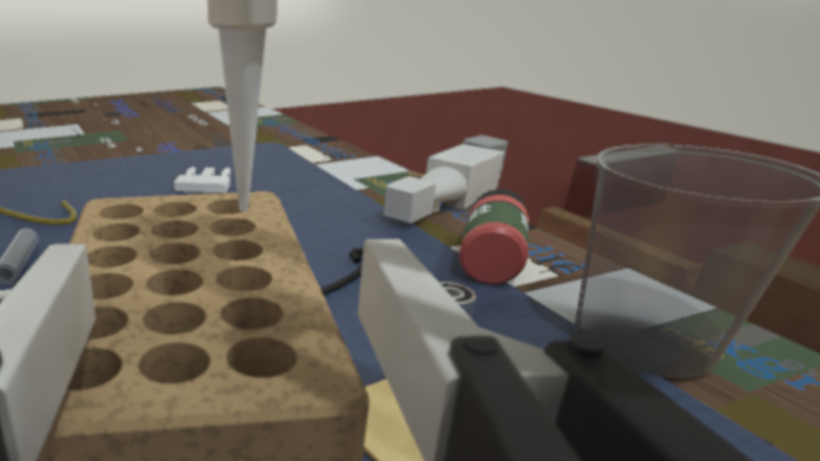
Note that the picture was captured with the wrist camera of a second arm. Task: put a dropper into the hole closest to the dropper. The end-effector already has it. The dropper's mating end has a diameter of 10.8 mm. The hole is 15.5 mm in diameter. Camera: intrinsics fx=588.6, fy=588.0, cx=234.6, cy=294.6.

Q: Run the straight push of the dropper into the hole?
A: Yes. It's lined up and straight, so push it straight in.
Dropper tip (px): (243, 209)
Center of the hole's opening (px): (244, 278)
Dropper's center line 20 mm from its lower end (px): (243, 131)
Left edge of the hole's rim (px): (215, 278)
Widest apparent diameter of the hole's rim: 57 px
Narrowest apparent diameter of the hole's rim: 26 px
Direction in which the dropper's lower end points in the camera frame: [0.01, 0.88, 0.48]
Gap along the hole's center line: 19.7 mm
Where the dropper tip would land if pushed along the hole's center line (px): (244, 278)
